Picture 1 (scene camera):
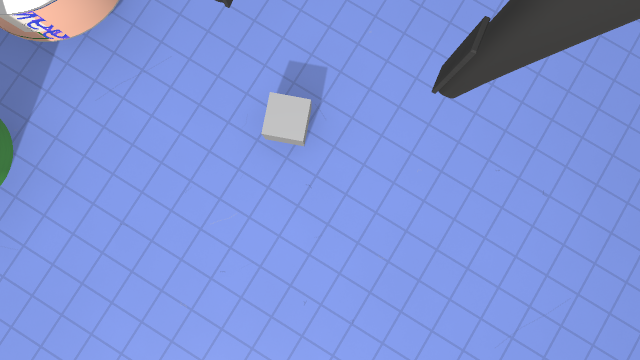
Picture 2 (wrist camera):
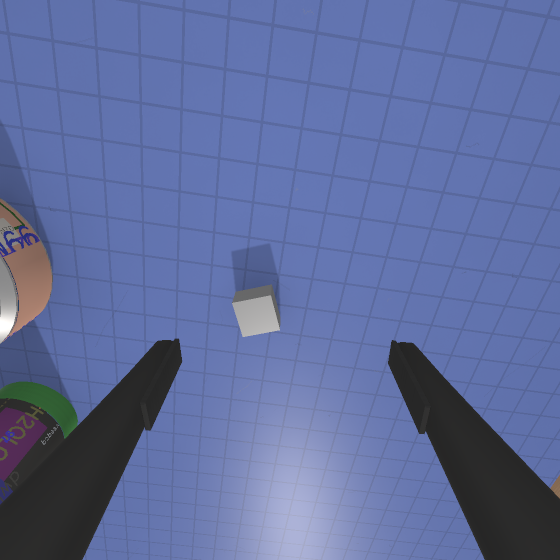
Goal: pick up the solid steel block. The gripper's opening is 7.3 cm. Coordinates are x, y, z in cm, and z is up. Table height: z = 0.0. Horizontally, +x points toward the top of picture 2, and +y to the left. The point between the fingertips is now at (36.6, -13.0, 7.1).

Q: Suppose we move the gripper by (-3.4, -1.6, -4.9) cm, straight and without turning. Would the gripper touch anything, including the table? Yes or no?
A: No

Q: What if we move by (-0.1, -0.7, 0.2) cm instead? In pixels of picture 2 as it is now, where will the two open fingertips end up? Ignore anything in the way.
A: (199, 356) and (411, 358)

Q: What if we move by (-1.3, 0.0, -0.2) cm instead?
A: (186, 375) and (383, 377)
